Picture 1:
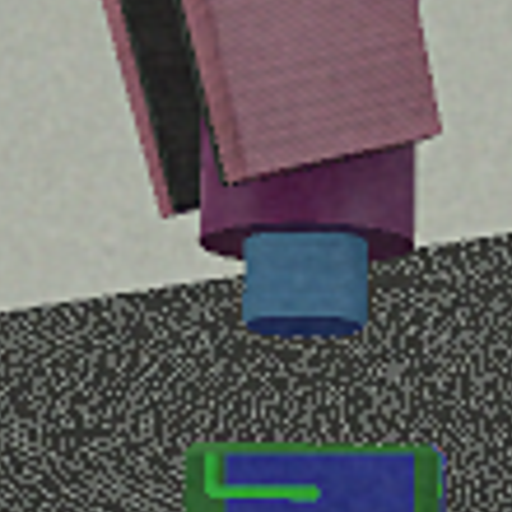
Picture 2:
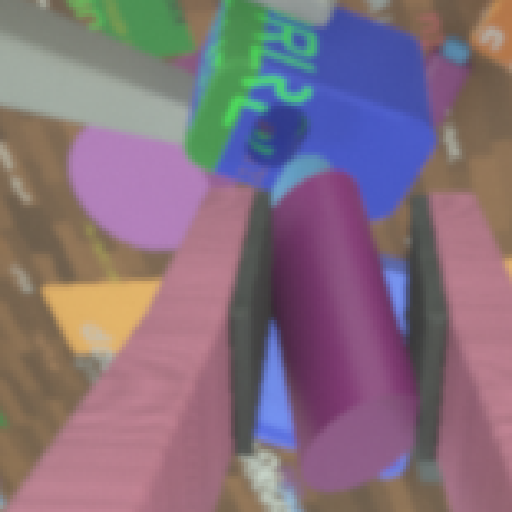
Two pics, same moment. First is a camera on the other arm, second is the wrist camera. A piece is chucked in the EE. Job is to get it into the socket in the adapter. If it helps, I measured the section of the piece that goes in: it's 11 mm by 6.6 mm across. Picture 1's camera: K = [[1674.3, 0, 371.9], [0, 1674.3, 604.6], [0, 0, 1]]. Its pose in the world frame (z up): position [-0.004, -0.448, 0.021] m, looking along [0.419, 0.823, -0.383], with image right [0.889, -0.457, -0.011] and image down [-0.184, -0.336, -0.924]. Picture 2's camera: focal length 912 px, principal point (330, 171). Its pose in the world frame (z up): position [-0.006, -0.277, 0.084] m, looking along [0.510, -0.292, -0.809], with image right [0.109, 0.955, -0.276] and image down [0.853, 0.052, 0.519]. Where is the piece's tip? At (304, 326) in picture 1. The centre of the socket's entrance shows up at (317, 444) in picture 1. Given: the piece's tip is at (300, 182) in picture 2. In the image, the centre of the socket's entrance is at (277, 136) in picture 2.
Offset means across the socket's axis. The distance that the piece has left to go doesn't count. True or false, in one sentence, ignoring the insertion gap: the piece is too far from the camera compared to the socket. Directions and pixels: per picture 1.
True, it is too far from the camera.
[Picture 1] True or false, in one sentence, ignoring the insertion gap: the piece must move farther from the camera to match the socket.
False, it must not move farther from the camera.
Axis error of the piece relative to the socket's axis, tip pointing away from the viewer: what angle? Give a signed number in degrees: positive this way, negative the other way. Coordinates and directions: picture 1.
-12
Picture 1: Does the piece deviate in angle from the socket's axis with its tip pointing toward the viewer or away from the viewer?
Toward
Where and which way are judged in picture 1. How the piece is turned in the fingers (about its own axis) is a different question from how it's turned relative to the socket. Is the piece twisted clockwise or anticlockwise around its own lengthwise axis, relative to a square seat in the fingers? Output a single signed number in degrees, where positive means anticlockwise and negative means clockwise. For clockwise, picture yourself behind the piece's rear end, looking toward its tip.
-23
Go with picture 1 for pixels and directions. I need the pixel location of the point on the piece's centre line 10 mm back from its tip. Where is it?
(307, 216)
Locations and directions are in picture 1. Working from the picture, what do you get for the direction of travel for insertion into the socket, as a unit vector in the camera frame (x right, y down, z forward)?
[-0.01, 1.00, 0.09]
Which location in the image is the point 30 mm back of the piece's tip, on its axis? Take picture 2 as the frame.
(344, 370)
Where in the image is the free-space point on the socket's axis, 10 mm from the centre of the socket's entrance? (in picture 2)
(273, 181)
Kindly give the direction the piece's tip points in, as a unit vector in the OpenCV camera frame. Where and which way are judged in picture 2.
[-0.19, -0.69, 0.70]
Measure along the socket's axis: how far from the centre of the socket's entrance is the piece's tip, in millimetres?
10.3 mm
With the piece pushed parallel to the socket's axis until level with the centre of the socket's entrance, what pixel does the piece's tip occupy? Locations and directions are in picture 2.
(302, 136)
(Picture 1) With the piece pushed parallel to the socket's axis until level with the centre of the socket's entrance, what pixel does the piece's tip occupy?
(304, 444)
